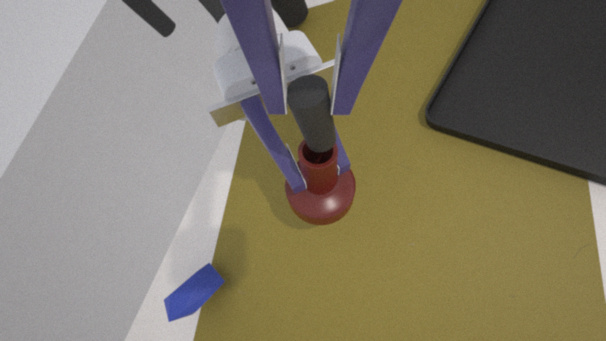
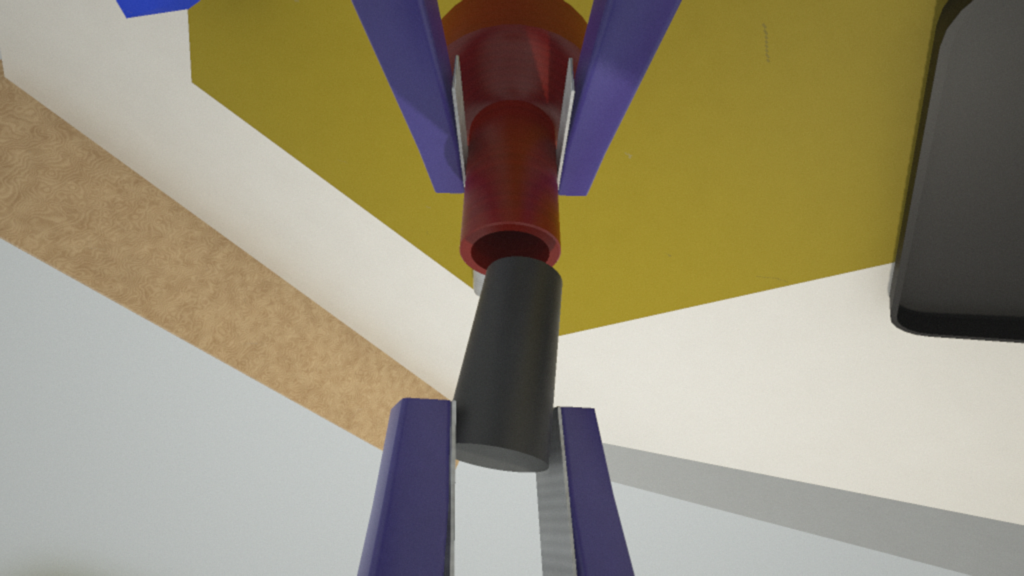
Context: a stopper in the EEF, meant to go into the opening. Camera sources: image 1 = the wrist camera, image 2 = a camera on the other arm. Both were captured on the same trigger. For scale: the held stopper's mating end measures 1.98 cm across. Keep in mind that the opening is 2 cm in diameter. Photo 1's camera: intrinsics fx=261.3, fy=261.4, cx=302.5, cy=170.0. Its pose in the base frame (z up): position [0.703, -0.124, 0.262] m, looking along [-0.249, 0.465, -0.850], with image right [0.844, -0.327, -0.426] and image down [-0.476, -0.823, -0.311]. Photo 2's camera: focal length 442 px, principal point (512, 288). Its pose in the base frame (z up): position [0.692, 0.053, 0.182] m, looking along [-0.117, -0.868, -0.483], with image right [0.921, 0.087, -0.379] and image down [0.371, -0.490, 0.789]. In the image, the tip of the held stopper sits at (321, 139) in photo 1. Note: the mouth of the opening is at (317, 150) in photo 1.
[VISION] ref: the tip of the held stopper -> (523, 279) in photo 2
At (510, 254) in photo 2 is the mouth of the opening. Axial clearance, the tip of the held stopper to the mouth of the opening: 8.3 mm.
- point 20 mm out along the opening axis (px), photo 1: (316, 131)
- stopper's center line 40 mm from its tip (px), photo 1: (306, 93)
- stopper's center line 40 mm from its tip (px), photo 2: (495, 451)
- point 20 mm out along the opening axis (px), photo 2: (509, 326)
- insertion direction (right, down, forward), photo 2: [0.01, -0.87, 0.49]
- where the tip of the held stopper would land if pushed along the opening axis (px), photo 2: (523, 251)
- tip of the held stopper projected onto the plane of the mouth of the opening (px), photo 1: (321, 146)
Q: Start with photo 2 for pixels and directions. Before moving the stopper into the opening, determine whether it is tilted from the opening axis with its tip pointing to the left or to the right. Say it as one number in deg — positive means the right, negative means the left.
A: 8
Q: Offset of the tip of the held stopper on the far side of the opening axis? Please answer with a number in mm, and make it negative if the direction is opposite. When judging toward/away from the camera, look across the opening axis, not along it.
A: -1
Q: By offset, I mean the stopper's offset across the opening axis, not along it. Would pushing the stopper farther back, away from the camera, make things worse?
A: No
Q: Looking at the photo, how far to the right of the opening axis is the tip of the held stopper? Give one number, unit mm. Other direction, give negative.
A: 3
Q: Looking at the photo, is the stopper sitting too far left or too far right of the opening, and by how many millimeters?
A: Too far right, 3 mm
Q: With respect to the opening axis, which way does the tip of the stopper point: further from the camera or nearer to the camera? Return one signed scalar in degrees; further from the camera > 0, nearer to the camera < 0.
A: 3
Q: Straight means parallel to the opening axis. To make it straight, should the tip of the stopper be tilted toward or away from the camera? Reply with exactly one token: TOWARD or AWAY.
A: TOWARD
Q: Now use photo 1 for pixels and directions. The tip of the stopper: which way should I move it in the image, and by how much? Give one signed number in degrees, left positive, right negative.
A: 9°
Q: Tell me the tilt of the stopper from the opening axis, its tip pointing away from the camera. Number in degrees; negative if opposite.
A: 0
